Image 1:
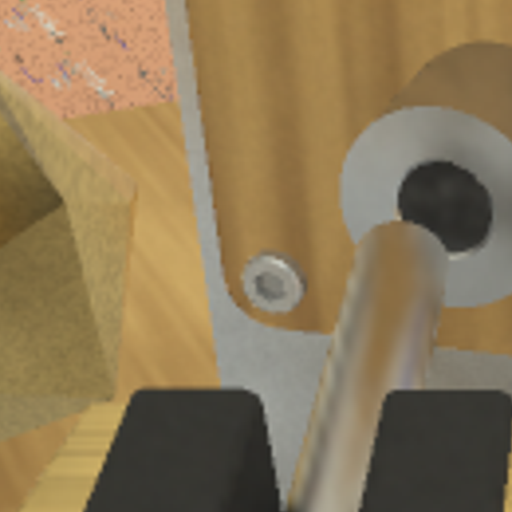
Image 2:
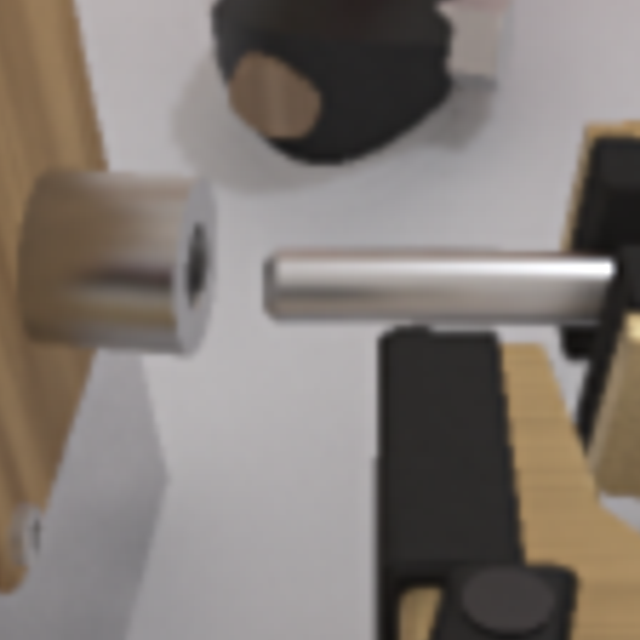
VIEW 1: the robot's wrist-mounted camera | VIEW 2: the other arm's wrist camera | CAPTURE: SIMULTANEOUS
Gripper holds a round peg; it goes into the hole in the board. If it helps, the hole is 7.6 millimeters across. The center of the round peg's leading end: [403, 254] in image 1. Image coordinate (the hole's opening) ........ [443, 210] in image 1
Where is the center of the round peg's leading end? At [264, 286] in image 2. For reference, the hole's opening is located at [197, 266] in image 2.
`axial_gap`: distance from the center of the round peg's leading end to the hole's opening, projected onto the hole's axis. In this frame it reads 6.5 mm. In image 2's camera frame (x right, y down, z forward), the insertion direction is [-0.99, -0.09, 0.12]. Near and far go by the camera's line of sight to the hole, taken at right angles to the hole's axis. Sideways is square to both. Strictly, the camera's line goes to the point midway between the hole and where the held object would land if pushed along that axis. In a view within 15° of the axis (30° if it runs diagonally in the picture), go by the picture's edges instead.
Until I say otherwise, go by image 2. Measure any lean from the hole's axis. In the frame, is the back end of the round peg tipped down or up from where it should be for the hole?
up
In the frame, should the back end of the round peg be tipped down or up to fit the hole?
down
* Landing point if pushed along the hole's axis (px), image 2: [196, 281]
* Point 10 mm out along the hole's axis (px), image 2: [303, 274]
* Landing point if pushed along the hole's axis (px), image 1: [430, 219]
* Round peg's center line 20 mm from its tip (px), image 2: [480, 287]
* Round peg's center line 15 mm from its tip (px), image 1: [377, 370]
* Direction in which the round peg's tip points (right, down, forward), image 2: [-1.00, 0.00, -0.08]
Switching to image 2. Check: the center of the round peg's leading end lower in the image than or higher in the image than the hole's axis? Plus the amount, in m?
0.0013 m lower
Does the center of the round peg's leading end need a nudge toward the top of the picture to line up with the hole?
Yes
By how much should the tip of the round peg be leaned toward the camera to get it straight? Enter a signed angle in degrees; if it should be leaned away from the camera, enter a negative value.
-12°
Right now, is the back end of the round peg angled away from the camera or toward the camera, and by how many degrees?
Away from the camera, 12 degrees
